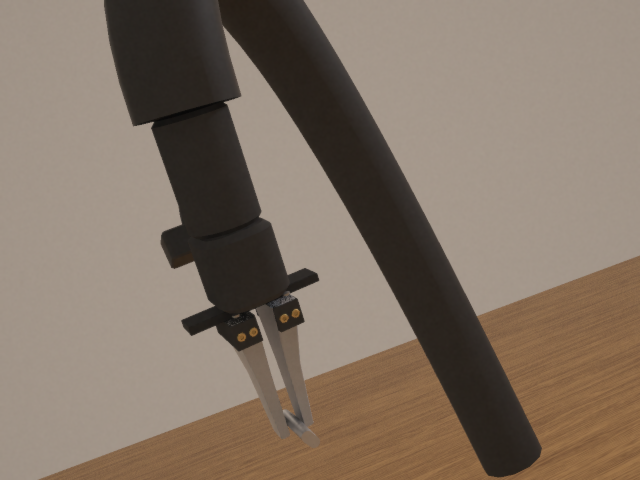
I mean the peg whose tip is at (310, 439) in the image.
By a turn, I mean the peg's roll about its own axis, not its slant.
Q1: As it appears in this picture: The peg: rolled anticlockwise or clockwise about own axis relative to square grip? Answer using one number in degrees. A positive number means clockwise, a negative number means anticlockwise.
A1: -31
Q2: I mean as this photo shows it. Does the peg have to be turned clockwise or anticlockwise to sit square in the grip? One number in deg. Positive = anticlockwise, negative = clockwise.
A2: -31
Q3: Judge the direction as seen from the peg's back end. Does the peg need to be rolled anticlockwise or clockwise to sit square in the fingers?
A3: Anticlockwise
